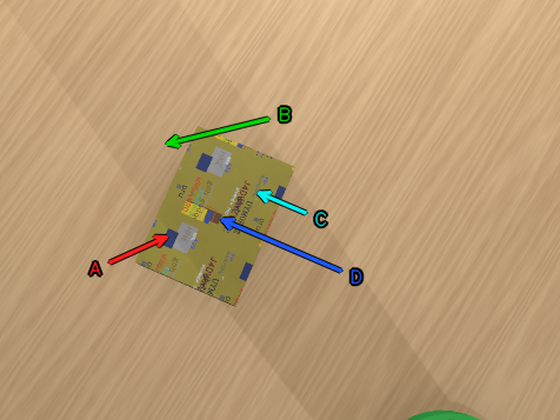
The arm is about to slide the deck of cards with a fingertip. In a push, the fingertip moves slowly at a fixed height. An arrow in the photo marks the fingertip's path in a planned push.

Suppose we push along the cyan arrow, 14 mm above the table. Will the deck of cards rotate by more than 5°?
Yes

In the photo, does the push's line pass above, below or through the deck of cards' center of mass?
Above it

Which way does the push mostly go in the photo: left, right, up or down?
left

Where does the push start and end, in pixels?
From [305, 212] to [259, 193]
